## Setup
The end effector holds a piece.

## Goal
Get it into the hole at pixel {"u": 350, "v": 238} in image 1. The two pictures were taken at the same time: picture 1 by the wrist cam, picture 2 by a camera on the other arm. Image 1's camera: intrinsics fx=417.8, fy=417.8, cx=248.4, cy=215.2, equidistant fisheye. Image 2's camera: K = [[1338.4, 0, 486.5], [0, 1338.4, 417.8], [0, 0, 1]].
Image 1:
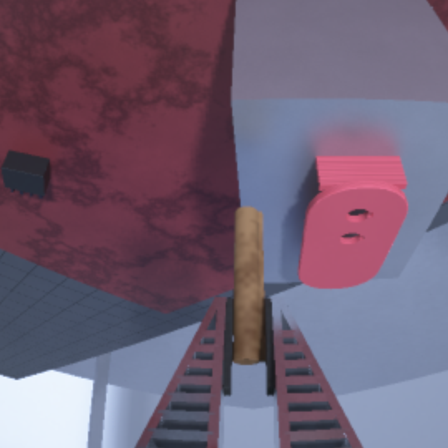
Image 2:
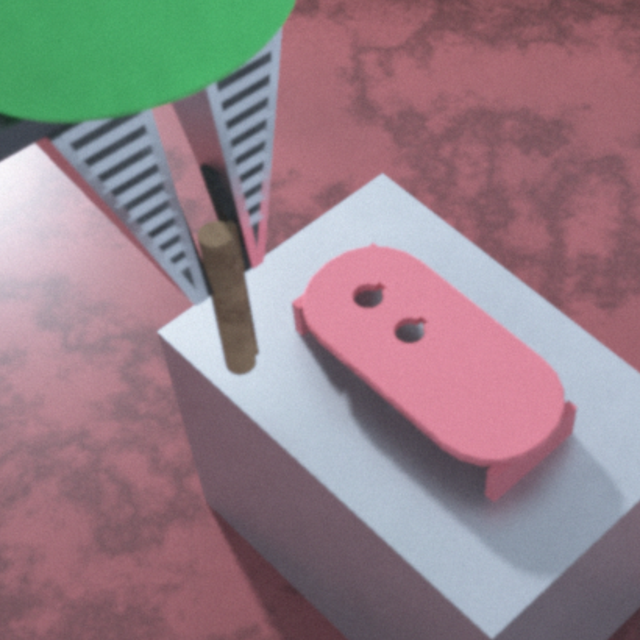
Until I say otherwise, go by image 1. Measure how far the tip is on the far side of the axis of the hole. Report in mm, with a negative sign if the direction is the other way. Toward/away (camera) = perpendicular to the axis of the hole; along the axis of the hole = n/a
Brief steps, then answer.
Image 1: tip at (246, 212), hole at (350, 238)
Image 2: tip at (241, 362), hole at (409, 330)
Let g be the gap along the axis, d the offset away from image 1's camera, and s the offset to the right in image 1
s ≈ -35.7 mm
In image 1 it looks -13.5 mm out along the axis: 0.87 g + 0.49 d + 0.06 s = -13.5
In image 2 it looks -7.6 mm out along the axis: 0.6 g - 0.52 d + 0.61 s = -7.6
Solving: g = 1.4 mm, d = -25.7 mm
Answer: -25.7
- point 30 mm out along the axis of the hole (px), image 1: (360, 312)
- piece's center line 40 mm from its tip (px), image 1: (246, 329)
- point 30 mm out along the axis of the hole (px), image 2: (408, 256)
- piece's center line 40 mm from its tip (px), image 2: (220, 261)
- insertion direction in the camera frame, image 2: [-0.04, 0.54, 0.84]
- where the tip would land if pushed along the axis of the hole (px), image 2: (241, 366)
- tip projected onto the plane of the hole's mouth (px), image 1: (246, 208)
